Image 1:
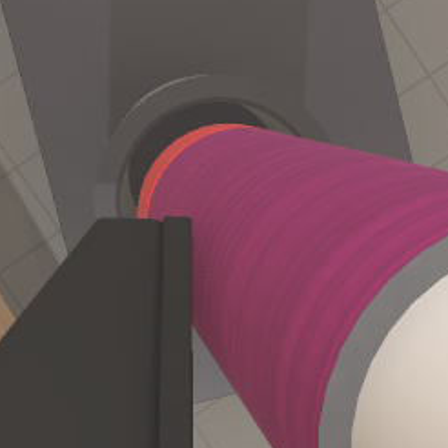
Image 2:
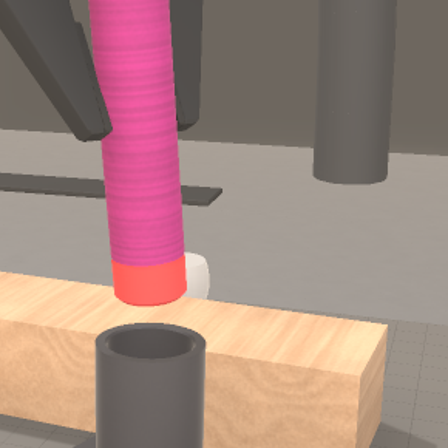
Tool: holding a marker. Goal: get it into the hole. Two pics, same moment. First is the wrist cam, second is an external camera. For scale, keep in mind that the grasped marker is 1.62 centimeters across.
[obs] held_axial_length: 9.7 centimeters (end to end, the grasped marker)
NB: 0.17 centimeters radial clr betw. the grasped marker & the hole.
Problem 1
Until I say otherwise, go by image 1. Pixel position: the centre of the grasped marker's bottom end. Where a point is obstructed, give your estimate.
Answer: (225, 212)
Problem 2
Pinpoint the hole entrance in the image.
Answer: (219, 200)
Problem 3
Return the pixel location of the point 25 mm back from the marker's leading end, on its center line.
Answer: (279, 250)
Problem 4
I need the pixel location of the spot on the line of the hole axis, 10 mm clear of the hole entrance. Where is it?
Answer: (224, 211)
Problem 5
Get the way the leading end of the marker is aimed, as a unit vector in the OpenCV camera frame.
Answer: [-0.07, -0.12, 0.99]
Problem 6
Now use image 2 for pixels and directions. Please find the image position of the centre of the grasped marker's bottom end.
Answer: (150, 294)
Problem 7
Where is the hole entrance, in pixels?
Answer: (150, 341)
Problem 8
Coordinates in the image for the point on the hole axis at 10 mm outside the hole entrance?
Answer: (150, 299)
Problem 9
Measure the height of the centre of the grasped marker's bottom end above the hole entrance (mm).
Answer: 11 mm
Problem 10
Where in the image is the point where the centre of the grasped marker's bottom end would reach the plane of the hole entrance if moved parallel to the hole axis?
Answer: (150, 341)
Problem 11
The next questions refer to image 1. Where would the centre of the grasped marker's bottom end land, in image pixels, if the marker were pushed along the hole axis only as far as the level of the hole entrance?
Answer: (219, 200)
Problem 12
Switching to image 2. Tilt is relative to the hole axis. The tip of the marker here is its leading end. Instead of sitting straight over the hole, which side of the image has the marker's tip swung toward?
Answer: Right
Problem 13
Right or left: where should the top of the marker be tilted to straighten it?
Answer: right
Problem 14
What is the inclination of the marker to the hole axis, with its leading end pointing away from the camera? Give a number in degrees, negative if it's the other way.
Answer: +3
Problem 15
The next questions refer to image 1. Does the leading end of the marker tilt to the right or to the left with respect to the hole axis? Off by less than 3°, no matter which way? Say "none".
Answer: Left
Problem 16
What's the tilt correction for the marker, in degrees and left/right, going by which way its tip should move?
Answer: 6° right
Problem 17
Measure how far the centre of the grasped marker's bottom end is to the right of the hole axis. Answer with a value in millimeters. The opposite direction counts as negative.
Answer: 0
